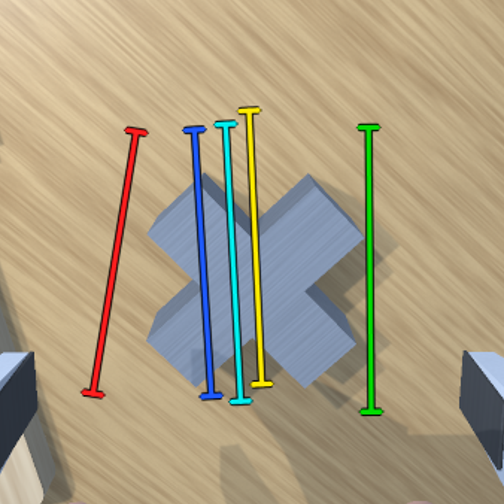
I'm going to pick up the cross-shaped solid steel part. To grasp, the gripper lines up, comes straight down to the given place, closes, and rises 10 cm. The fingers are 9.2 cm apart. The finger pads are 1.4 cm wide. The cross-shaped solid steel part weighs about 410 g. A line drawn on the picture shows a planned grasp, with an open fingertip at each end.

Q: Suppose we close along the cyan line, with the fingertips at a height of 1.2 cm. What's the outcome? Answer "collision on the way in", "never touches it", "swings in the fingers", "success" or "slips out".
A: success
